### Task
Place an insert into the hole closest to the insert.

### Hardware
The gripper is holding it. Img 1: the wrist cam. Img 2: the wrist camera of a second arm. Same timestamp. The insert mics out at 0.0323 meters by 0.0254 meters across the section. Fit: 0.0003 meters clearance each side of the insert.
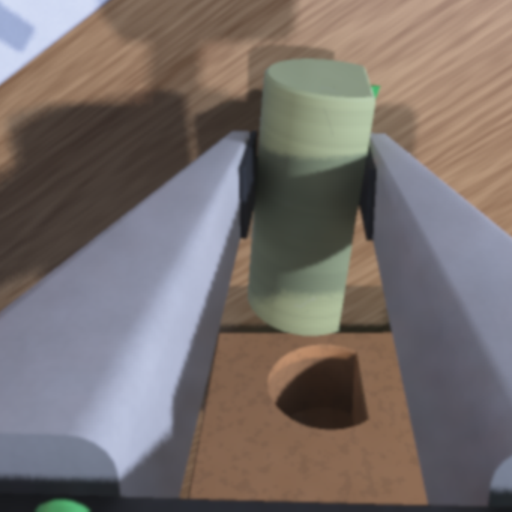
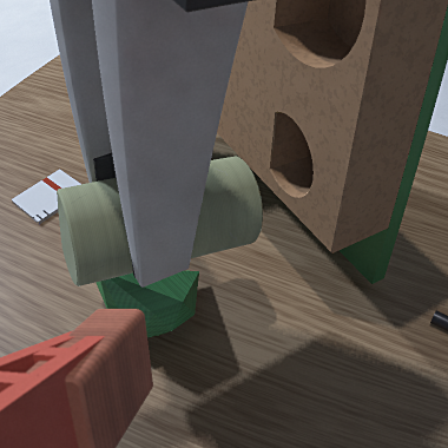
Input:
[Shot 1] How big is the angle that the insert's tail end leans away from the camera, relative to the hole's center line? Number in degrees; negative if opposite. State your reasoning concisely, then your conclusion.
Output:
If it were straight, the insert would be seen about 57° from end-on
It's seen about 52° from end-on
Its tail end leans 57 - 52 = 5° nearer to the camera, so its leading end points further from the camera
So: -5

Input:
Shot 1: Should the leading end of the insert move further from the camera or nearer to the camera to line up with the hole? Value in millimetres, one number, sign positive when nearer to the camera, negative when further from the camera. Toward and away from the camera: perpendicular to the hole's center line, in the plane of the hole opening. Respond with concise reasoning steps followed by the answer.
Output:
Shot 1: leading end at (303, 297), hole at (327, 383)
Shot 2: leading end at (242, 199), hole at (286, 155)
Let g be the gap along the axis, d the offset away from shot 1's camera, and s the offset to the right in shot 1
s ≈ -7.1 mm
In shot 1 it looks 22.2 mm out along the axis: 0.76 g + 0.65 d + 0.02 s = 22.2
In shot 2 it looks 10.3 mm across the axis (down is positive): 0.69 d - 0.72 s = 10.3
Solving: g = 23.0 mm, d = 7.5 mm
So: 7.5

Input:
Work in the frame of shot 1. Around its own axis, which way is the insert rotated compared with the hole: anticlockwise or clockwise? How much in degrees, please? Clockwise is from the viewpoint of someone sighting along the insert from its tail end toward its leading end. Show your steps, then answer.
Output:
Across its leading end, its midline runs from (262, 293) to (345, 301)
Matched to the hole, that would run from (262, 294) to (345, 300)
So it's rolled about 2° clockwise
So: 2° clockwise

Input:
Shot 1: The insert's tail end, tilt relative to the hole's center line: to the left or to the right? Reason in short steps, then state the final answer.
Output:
Leading end at (303, 297)
50 mm back along its center line: (324, 136)
If it were straight, that would be at (306, 129)
The difference has a component of 18.7 px to the right
At about 3.95 px/mm, that's 18.7 / 3.95 = 4.7 mm
Its tail end leans asin(4.7 / 50) = 5° that way, so its leading end points to the left
So: Right

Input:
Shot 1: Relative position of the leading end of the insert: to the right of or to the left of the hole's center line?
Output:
Left

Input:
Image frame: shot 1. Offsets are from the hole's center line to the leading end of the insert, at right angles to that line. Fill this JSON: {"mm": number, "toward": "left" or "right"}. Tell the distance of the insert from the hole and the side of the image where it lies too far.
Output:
{"mm": 7.1, "toward": "left"}

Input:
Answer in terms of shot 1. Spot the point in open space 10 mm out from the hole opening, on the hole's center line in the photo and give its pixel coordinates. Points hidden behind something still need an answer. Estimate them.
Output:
(328, 353)

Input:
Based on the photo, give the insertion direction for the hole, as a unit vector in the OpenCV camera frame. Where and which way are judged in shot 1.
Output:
[-0.01, 0.95, 0.32]

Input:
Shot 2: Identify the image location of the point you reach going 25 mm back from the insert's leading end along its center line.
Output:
(178, 213)

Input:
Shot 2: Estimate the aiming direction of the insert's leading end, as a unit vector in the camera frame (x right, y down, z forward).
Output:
[0.83, -0.20, 0.52]

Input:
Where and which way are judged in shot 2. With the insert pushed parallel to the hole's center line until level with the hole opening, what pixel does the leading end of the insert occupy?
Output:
(294, 181)

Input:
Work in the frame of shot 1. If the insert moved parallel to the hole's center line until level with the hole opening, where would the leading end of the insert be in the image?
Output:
(303, 364)
